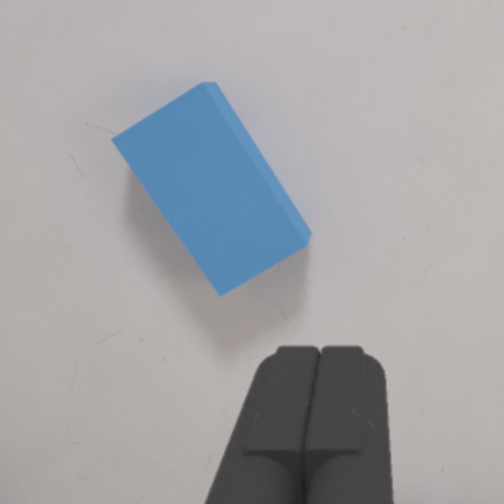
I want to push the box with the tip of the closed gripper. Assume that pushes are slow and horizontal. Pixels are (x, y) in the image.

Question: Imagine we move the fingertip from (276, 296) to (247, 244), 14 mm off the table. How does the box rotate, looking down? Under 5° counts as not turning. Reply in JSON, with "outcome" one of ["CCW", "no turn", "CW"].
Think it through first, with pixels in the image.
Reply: In the image, it goes mostly up.
The center of mass is at (218, 189).
The push's line passes through the center of mass.
Pushing up, through the center of mass, slides it with almost no turn.
Answer: {"outcome": "no turn"}
